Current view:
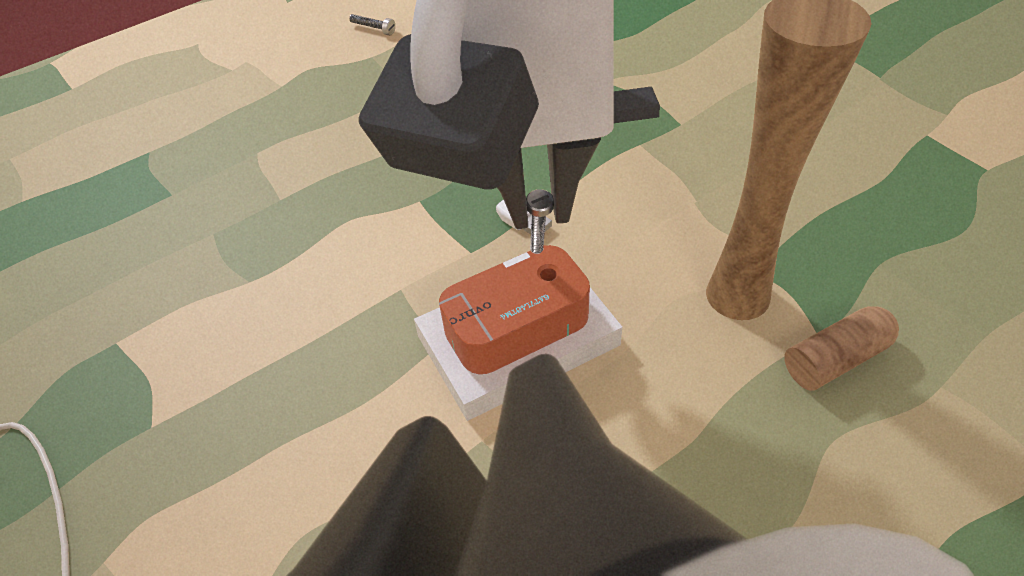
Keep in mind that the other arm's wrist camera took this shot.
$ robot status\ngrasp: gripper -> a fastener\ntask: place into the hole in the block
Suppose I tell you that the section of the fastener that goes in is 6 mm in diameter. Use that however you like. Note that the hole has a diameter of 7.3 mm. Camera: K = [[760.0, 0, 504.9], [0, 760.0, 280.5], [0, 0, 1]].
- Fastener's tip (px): (536, 248)
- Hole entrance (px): (548, 272)
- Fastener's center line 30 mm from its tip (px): (539, 204)
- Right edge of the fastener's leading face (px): (543, 248)
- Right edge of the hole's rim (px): (556, 272)
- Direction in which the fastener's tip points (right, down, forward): [-0.01, 0.56, 0.83]
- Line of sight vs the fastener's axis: 36°
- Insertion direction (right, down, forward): [0.06, 0.64, 0.76]
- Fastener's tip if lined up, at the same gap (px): (548, 257)
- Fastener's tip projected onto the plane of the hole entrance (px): (537, 264)

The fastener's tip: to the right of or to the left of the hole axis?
Left

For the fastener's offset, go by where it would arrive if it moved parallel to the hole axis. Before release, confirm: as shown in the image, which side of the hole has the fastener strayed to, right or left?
Left

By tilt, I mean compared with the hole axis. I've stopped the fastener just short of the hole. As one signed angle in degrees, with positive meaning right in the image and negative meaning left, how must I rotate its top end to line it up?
-4°

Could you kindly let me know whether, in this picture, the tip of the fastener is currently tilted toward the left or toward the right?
The tip is tilted toward the left.

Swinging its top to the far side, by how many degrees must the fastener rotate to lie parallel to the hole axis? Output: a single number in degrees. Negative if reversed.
+6

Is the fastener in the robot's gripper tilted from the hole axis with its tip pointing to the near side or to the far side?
Far side

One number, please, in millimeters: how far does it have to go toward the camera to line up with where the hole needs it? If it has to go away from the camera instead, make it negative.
+5.1 mm
